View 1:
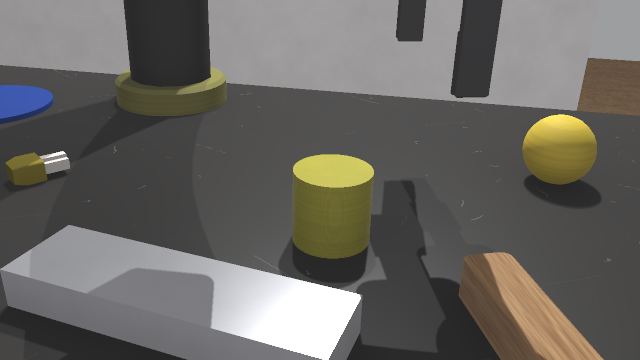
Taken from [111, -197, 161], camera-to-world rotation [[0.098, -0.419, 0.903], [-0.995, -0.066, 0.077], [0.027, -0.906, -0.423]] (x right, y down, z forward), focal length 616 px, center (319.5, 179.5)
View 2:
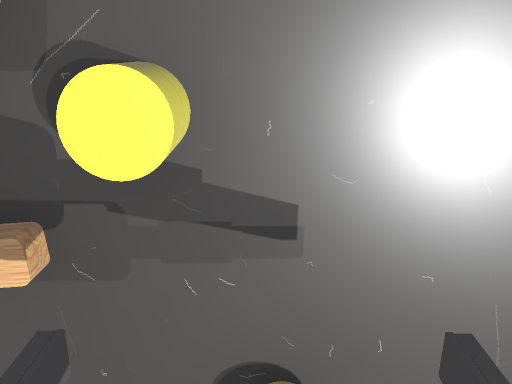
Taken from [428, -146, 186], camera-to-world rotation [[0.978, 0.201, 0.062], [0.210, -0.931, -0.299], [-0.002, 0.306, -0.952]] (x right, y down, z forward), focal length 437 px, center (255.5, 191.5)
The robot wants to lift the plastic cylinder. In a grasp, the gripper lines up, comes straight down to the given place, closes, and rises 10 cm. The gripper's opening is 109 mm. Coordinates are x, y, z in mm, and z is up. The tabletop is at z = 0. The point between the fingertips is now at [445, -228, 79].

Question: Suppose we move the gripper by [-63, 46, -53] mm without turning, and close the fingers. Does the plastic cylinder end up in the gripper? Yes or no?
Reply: Yes

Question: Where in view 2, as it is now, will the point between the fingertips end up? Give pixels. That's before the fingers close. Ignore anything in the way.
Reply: [113, 123]

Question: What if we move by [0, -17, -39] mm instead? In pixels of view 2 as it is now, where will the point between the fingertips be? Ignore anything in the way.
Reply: [246, 322]
